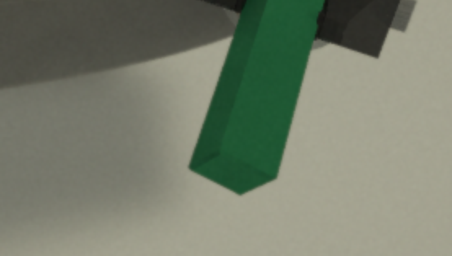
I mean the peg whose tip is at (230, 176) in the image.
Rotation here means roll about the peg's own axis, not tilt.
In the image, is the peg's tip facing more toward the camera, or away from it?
Toward

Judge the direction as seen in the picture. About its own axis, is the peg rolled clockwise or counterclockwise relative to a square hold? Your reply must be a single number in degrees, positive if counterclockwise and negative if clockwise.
-23

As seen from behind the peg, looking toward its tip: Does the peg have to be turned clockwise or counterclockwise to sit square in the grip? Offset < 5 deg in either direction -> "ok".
Clockwise
